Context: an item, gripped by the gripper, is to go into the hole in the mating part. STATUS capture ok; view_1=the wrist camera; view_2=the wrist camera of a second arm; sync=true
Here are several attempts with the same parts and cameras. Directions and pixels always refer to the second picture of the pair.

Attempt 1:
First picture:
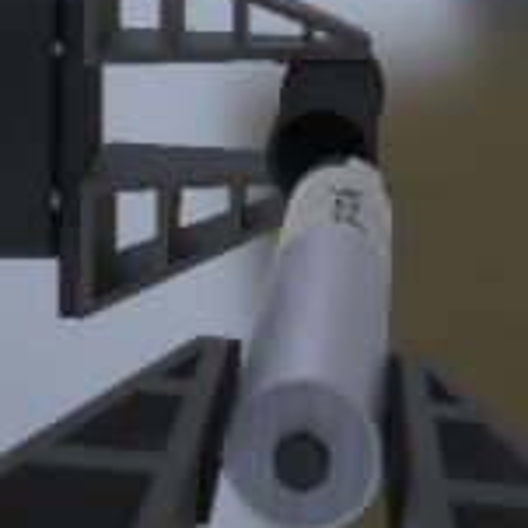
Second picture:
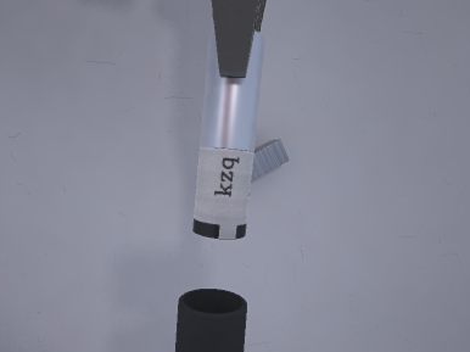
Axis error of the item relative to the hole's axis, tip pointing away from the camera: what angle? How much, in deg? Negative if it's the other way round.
1
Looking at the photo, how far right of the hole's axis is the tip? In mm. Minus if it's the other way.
0.4
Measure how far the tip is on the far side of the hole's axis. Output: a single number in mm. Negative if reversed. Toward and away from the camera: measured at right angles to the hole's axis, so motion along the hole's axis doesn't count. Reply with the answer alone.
5.1
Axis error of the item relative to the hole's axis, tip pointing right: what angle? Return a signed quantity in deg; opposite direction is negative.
-1
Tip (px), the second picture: [219, 233]
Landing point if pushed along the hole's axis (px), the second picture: [214, 294]
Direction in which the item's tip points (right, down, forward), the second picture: [-0.09, 0.99, 0.10]

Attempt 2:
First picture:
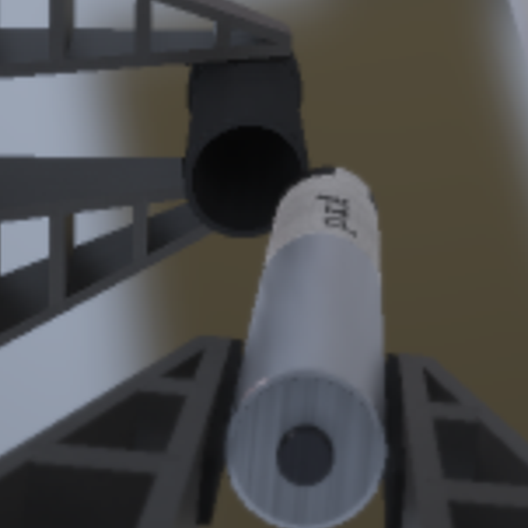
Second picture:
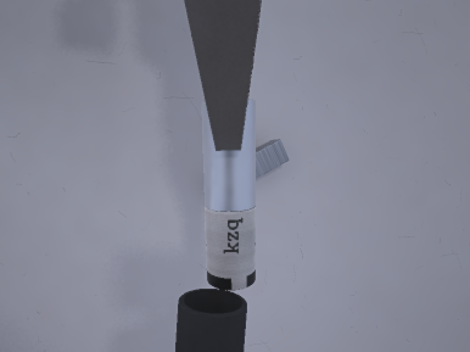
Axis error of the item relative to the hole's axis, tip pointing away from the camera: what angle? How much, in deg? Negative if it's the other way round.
8
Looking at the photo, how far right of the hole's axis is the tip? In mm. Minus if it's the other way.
5.9
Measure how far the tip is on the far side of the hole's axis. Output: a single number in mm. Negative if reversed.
14.6
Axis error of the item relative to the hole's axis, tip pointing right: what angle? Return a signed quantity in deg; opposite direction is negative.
5
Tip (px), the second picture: [231, 279]
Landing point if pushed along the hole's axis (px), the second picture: [230, 286]
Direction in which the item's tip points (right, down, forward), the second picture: [0.02, 0.98, 0.21]

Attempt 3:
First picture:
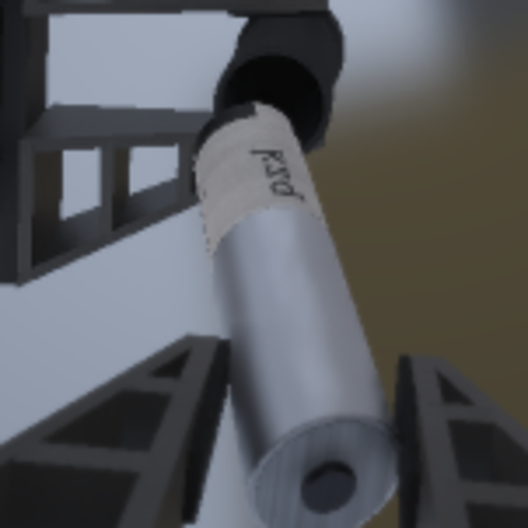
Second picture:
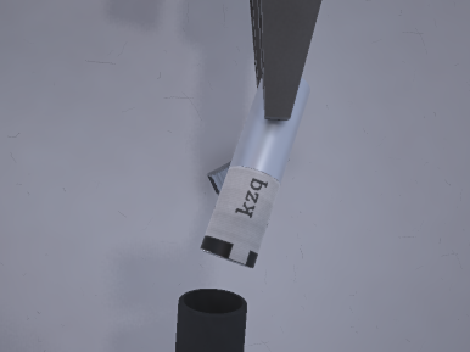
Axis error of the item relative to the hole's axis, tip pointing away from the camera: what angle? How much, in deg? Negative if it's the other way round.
-16
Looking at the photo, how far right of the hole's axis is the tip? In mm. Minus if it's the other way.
3.3
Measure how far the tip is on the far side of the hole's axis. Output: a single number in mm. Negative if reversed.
-3.3
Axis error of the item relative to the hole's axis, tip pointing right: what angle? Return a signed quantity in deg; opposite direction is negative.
-15
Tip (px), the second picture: [226, 259]
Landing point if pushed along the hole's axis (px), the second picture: [222, 305]
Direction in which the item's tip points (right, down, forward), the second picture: [-0.33, 0.92, -0.20]

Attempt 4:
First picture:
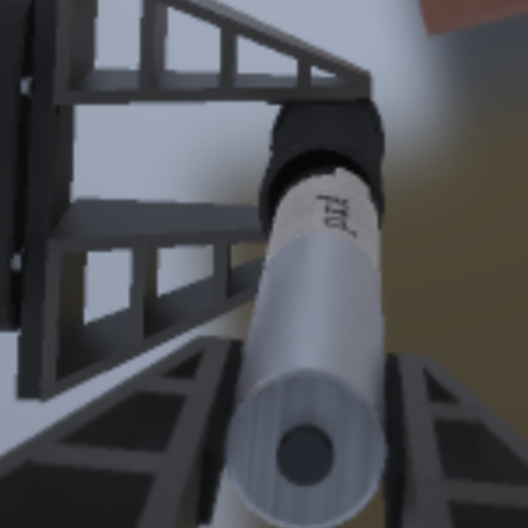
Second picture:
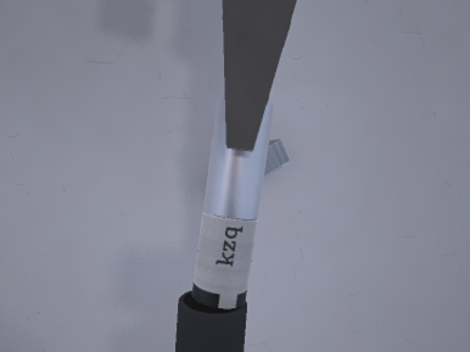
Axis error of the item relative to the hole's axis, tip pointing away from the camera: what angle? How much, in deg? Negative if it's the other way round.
0
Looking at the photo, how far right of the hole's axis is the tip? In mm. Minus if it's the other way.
1.8
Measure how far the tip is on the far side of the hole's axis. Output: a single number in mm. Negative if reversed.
1.2
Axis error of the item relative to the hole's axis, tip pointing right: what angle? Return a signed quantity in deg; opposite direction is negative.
-4
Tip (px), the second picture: [218, 297]
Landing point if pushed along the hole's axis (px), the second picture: [218, 299]
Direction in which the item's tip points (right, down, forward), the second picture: [-0.14, 0.99, 0.08]

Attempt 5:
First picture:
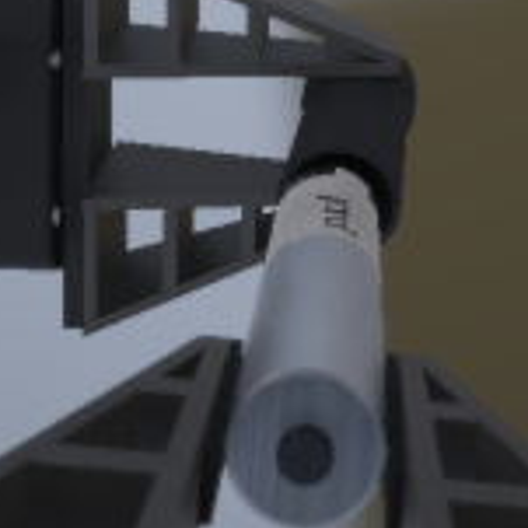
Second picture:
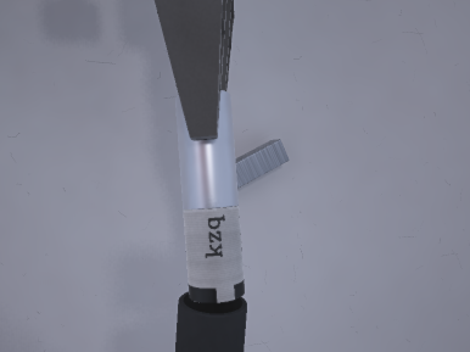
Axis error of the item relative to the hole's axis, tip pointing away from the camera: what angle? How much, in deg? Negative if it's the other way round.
-4
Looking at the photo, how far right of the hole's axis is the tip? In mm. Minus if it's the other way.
1.2
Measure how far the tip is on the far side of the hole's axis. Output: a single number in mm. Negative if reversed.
-1.7
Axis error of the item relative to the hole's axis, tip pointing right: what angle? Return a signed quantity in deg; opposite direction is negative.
8
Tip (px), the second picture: [217, 294]
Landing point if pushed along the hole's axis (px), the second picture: [216, 302]
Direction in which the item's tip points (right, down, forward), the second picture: [0.07, 1.00, 0.00]
